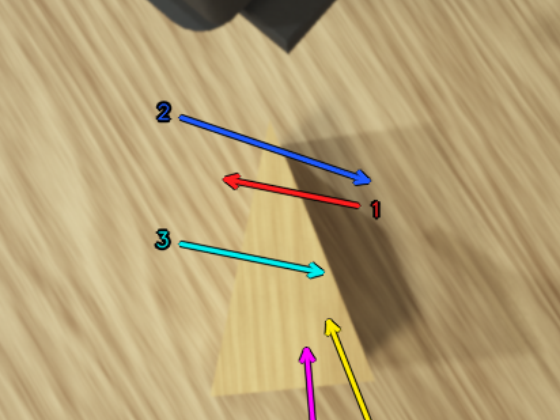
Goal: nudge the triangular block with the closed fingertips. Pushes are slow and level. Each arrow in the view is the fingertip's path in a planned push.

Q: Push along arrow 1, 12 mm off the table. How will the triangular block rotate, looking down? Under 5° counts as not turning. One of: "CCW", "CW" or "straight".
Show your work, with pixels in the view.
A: The push goes from (357, 205) to (226, 179).
In the view, it goes mostly left.
The center of mass is at (288, 293).
The push's line passes above the center of mass.
Pushing left, above the center of mass, turns it counterclockwise.
Answer: CCW
